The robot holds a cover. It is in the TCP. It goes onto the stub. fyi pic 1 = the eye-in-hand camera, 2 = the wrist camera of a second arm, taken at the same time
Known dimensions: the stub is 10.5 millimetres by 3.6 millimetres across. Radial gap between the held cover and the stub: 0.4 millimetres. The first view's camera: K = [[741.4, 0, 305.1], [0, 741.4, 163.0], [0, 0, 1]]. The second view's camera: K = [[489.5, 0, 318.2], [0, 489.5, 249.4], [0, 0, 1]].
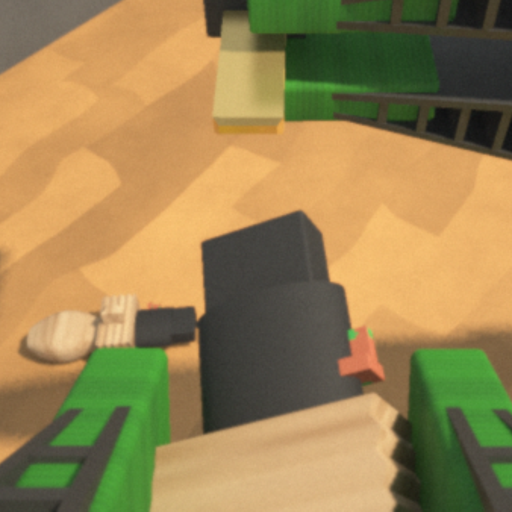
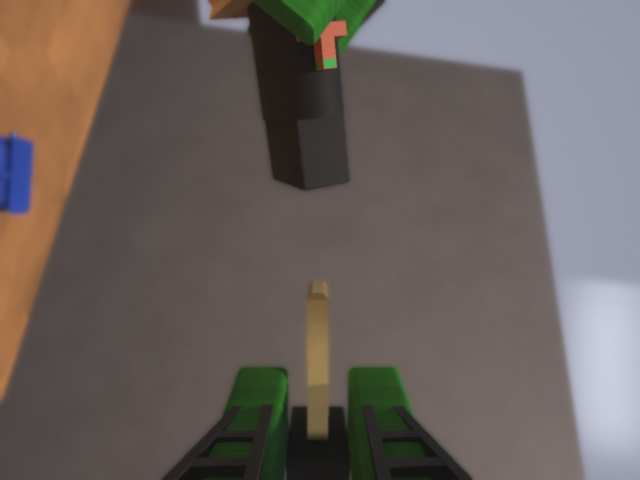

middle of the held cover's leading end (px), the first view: (262, 236)
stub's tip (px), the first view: (248, 129)
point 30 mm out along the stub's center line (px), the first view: (237, 307)
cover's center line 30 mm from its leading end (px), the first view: (288, 470)
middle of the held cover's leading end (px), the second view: (309, 181)
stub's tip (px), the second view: (317, 286)
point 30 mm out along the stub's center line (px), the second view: (317, 109)
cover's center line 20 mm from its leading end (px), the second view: (293, 49)
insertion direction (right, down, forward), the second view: [0.00, 0.98, 0.19]
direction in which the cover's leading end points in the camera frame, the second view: [0.11, 0.94, 0.31]
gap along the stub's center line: 1.84 cm
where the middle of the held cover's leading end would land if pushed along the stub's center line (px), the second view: (309, 290)
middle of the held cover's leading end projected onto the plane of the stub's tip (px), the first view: (266, 136)
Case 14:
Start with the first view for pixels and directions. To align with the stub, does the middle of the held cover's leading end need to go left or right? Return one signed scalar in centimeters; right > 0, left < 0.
-0.27
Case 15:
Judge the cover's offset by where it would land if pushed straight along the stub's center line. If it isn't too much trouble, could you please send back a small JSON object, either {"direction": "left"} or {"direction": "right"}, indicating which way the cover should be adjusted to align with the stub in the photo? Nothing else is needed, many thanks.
{"direction": "left"}
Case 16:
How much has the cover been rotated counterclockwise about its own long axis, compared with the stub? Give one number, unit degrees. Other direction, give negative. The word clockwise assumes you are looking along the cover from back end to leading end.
23
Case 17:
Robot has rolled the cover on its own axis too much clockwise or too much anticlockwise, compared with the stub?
anticlockwise
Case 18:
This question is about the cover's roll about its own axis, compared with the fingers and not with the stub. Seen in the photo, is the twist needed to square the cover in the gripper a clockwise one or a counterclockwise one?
It's a clockwise twist.
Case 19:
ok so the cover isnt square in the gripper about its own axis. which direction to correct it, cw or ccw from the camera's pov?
cw
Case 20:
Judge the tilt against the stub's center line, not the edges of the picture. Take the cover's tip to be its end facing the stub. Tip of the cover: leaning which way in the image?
Left
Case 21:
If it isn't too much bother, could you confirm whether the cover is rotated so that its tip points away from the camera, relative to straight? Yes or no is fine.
No
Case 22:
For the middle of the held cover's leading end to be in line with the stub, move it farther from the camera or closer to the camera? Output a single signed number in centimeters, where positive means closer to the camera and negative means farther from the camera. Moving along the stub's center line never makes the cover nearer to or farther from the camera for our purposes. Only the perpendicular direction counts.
0.13
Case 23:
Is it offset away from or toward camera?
Away
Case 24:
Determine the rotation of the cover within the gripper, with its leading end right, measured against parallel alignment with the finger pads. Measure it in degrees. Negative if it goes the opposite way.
-7
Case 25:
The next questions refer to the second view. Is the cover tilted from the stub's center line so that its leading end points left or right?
right
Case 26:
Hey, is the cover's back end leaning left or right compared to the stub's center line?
left
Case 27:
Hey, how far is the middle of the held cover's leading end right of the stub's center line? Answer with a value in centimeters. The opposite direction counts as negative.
-0.15
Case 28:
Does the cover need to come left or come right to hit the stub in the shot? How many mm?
Right, 1.5 mm
